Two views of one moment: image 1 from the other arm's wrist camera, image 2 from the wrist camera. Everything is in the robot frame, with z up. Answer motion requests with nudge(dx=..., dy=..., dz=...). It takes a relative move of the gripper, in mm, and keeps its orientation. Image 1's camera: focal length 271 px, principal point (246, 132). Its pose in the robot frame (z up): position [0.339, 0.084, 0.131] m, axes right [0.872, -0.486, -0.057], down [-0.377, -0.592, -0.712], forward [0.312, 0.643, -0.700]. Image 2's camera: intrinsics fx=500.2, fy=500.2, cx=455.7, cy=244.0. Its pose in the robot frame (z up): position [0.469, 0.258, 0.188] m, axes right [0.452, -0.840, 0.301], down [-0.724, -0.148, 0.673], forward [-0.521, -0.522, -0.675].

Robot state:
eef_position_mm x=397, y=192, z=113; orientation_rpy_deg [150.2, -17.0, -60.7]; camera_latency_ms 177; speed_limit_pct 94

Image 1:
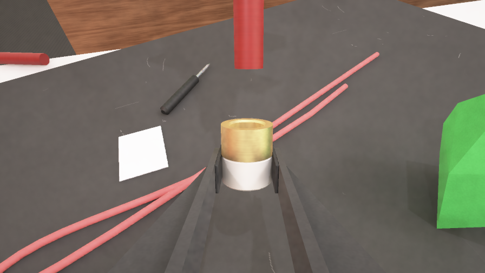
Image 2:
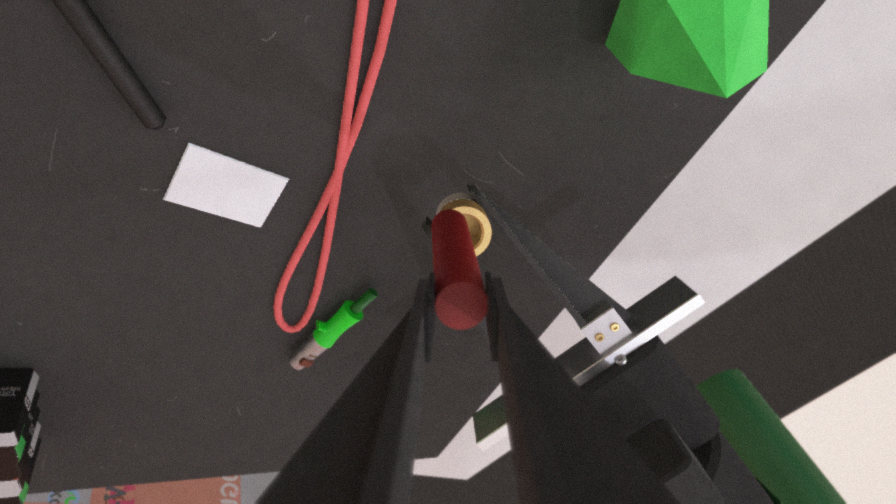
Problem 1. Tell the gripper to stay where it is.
nudge(dx=0, dy=0, dz=0)
